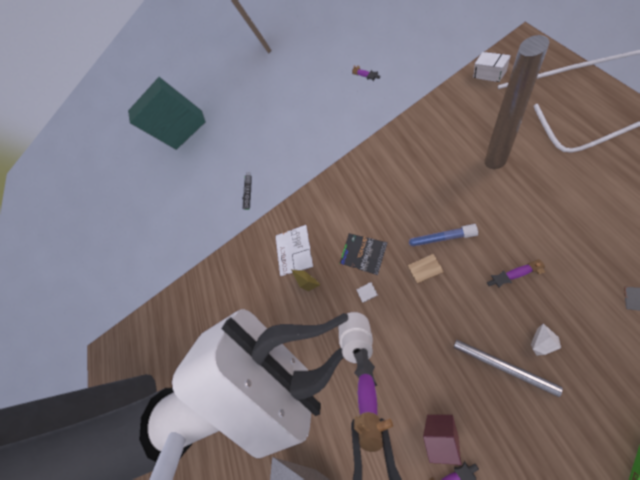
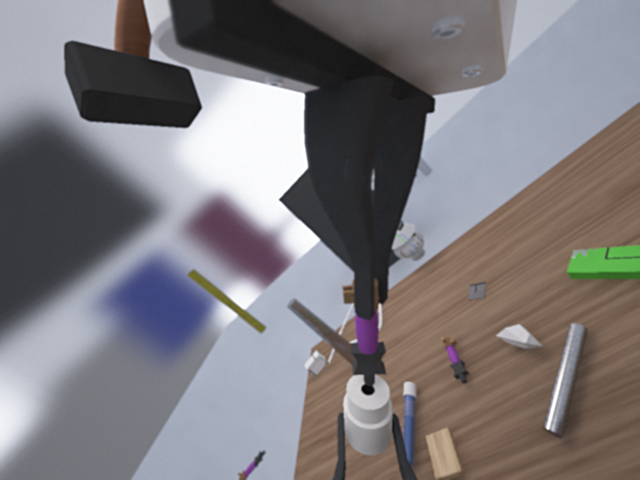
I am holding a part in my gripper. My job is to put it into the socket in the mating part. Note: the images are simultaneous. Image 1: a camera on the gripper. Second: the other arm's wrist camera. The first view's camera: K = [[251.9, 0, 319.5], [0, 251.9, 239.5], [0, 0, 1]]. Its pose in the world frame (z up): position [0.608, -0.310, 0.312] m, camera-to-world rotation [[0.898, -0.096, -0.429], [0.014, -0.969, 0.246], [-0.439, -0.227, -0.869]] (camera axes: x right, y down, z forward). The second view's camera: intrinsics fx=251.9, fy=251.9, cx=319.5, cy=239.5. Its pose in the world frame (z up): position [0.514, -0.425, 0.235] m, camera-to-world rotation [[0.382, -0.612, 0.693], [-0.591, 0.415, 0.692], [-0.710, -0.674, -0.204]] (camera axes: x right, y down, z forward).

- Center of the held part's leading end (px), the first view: [363, 351]
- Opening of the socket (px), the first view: [357, 351]
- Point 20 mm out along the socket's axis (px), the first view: [361, 381]
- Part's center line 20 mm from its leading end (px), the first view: [365, 380]
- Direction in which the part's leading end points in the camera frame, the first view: [0.10, -0.36, 0.93]
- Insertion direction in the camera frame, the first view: [0.03, -0.36, 0.93]
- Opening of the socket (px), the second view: [367, 389]
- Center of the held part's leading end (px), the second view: [369, 381]
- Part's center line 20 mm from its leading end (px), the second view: [367, 345]
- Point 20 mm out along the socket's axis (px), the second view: [367, 351]
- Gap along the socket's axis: 1 mm
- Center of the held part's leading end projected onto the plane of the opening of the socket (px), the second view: [369, 382]
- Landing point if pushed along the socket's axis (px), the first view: [363, 350]
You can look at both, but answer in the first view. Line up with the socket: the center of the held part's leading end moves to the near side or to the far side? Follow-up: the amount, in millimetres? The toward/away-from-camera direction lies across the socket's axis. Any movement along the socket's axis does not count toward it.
Far side, 1 mm
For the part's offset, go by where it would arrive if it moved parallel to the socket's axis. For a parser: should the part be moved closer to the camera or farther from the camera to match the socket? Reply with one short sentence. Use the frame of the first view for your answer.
It should be moved farther from the camera.
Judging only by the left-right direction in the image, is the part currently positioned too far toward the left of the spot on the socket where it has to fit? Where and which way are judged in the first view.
No
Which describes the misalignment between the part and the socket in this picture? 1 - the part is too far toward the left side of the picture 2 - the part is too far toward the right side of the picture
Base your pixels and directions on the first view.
2
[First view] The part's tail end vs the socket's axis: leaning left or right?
Left
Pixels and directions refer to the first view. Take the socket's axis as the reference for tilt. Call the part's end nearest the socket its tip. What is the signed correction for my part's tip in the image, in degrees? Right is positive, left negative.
-4°
